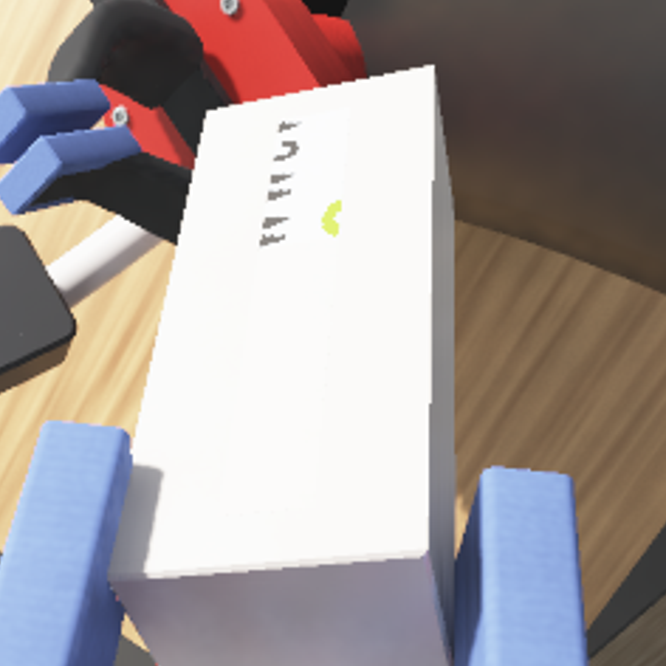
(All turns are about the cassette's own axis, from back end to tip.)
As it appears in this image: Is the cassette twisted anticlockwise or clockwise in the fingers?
anticlockwise

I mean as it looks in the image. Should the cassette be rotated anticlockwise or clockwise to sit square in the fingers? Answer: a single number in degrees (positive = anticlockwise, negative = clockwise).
-17
